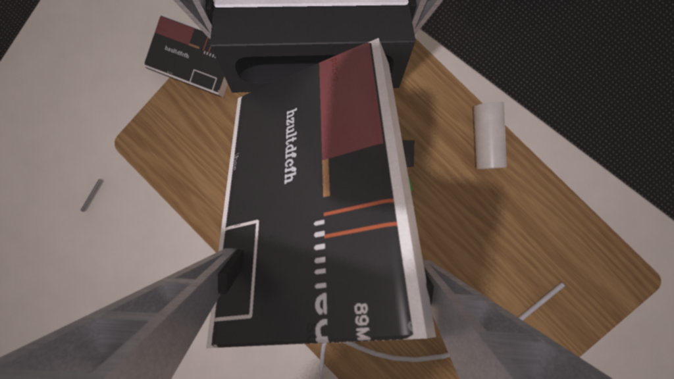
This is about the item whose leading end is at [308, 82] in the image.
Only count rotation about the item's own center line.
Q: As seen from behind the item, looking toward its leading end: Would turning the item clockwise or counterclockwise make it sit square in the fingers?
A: Clockwise
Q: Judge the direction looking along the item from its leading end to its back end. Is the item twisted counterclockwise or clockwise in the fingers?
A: Clockwise
